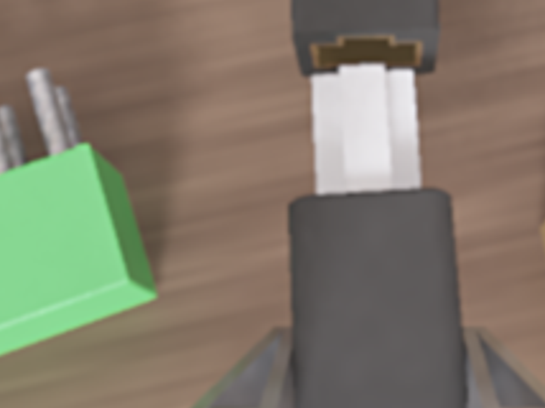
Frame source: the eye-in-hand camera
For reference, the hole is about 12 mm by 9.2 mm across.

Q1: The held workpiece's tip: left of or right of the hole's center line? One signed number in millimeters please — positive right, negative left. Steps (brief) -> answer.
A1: Leading end at (362, 81), hole at (366, 54)
Gap along the axis ≈ 3.6 mm
Pushed straight in, it lands at (361, 52)
Its miss has a component of 4.9 px left
Scale that way ≈ 8.29 px/mm
Offset = 4.9 / 8.29 = 0.6 mm
So: -0.6
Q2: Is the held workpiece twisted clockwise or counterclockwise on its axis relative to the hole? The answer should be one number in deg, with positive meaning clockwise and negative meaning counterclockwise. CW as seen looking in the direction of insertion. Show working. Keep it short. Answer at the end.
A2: Across its leading end, its midline runs from (314, 84) to (410, 78)
Matched to the hole, that would run from (314, 84) to (411, 78)
So it's rolled about 0°
So: 0
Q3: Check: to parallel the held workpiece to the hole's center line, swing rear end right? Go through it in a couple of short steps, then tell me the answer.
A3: Leading end at (362, 81)
30 mm back along its center line: (377, 336)
If it were straight, that would be at (368, 338)
The difference has a component of 9.1 px right
At about 9.03 px/mm, that's 9.1 / 9.03 = 1.0 mm
Its rear end leans asin(1.0 / 30) = 2° that way, so its leading end points left
So: no
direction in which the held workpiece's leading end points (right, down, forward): [-0.06, -0.95, 0.31]
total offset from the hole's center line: 0.9 mm
